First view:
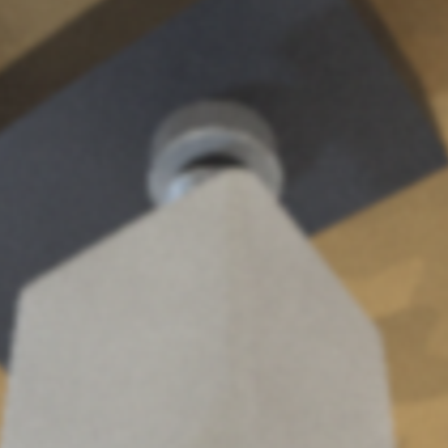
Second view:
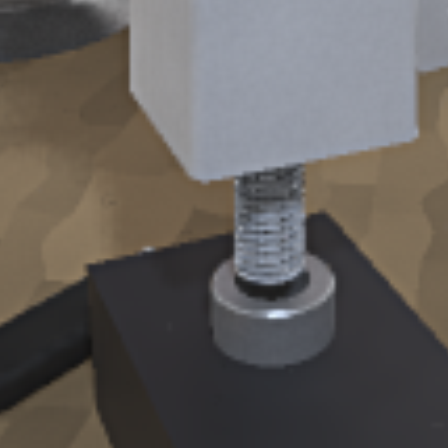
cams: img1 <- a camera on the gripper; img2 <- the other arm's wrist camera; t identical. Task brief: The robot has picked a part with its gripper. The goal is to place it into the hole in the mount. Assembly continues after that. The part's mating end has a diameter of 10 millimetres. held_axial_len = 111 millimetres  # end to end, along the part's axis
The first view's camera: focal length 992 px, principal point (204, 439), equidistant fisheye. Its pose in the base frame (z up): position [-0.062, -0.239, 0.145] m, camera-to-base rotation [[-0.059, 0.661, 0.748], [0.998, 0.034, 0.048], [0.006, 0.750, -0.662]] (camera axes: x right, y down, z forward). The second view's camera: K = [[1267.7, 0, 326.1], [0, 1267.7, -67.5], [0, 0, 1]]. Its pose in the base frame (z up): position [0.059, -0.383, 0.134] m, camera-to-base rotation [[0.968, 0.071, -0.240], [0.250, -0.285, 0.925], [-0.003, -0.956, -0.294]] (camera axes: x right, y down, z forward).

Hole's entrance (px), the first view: (215, 186)
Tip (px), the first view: (204, 197)
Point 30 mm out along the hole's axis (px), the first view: (219, 336)
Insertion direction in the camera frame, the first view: [-0.01, -0.75, 0.66]
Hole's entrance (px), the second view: (272, 278)
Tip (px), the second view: (269, 265)
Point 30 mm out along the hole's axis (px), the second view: (269, 83)
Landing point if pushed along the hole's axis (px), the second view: (269, 284)
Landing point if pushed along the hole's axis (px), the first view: (204, 185)

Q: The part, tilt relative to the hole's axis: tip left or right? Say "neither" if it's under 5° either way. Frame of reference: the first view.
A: neither

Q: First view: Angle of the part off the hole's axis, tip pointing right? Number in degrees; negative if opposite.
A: 0

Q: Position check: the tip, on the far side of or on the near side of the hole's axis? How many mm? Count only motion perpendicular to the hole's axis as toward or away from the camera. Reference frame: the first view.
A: Near side, 0.1 mm

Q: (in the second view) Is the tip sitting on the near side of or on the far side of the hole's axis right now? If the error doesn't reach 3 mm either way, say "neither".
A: neither

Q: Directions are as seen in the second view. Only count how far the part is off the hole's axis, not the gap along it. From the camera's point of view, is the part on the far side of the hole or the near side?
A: The near side
